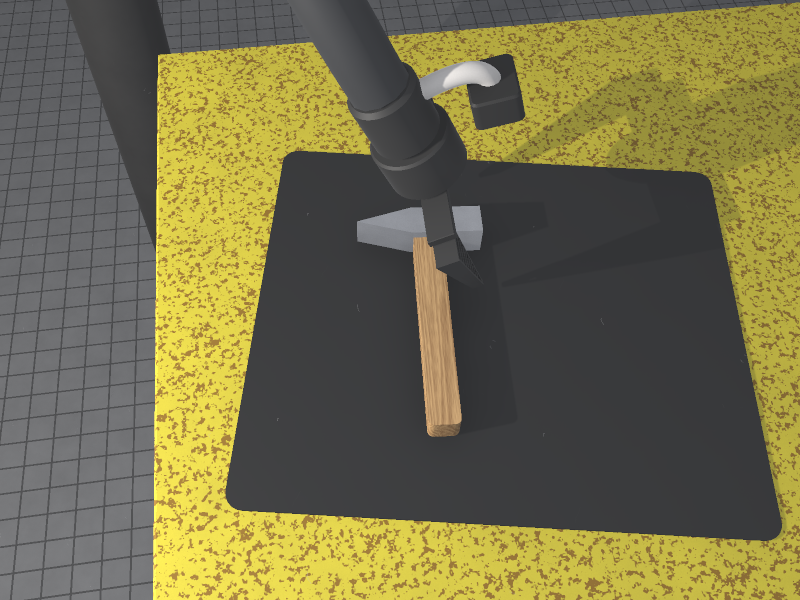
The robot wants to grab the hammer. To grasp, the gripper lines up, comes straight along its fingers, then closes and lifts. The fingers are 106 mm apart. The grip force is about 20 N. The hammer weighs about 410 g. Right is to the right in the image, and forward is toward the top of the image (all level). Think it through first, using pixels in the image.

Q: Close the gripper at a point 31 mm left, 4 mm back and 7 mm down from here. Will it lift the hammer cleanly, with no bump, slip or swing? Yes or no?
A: Open fingertips: (419, 186) and (436, 290)
Their height above the table: 6 mm
Way in: a finger hits the hammer at (423, 283).
Answer: No
